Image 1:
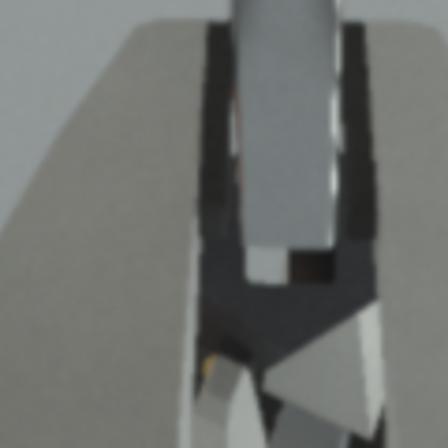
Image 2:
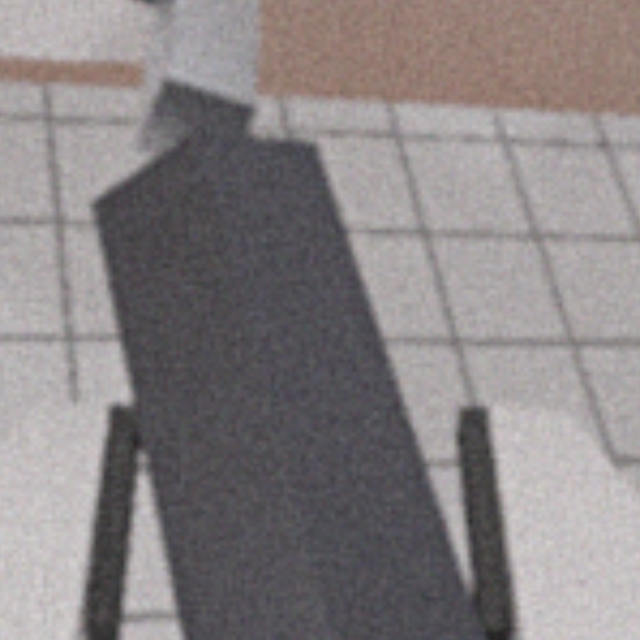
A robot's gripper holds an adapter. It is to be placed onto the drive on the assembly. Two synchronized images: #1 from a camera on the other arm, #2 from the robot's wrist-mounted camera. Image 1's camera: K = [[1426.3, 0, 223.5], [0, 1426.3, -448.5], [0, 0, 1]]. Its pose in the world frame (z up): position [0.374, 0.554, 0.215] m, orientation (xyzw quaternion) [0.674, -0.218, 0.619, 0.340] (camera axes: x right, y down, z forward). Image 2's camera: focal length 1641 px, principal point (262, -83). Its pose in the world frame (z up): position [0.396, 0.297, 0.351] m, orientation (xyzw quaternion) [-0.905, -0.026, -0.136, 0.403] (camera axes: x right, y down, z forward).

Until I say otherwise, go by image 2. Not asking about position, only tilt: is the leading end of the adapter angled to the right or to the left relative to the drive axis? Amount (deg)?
left, 15.9°
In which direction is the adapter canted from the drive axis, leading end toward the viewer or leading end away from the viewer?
toward
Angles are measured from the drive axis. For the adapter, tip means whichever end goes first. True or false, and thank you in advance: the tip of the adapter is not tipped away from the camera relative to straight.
True
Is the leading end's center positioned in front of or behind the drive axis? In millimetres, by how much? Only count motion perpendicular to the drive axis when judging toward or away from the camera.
0 mm
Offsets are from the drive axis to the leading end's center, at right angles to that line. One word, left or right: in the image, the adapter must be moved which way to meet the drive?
left
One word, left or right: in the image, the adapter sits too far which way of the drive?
right
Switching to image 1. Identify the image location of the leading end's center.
(291, 233)
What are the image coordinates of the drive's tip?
(286, 202)
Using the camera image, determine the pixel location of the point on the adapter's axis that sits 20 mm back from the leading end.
(273, 256)
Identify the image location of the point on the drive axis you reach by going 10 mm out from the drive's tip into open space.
(287, 248)
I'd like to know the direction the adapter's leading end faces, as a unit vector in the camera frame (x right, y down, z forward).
[0.07, -0.54, -0.84]
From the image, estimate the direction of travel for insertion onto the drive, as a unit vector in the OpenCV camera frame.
[-0.03, -0.79, -0.62]
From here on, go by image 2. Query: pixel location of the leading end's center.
(212, 207)
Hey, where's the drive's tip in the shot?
(194, 129)
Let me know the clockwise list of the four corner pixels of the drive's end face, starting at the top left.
(164, 76), (259, 107), (223, 179), (132, 150)
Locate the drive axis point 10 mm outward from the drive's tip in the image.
(189, 197)
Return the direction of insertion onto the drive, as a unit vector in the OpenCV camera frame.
[0.02, -0.51, 0.86]
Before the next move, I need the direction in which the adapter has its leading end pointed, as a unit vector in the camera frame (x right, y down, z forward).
[-0.24, -0.67, 0.70]
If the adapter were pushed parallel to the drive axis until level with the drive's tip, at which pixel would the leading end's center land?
(217, 131)
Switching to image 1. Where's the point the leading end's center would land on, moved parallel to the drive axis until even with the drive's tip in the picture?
(291, 183)
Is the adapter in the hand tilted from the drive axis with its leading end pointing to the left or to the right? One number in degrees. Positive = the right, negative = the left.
6.4
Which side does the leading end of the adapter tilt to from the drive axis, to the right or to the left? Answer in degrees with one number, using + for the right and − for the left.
6.4
